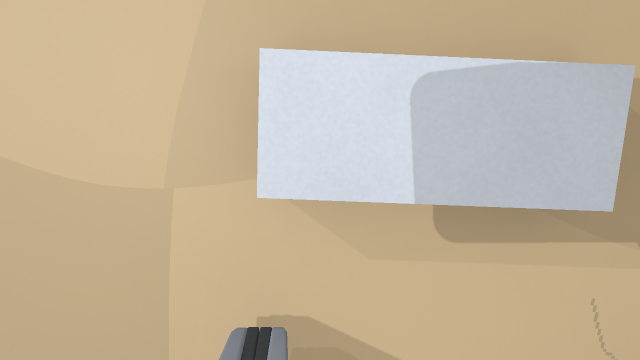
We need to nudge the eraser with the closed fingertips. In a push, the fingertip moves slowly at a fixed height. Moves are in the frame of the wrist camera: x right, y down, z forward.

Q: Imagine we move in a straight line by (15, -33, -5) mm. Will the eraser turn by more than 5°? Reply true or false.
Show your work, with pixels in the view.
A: The push goes from (260, 335) to (344, 153).
In the view, it goes mostly up.
The center of mass is at (431, 130).
The push's line passes left of the center of mass.
Pushing up, left of the center of mass, turns it clockwise.
Answer: true

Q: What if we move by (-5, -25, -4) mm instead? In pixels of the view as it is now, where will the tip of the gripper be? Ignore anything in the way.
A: (226, 197)
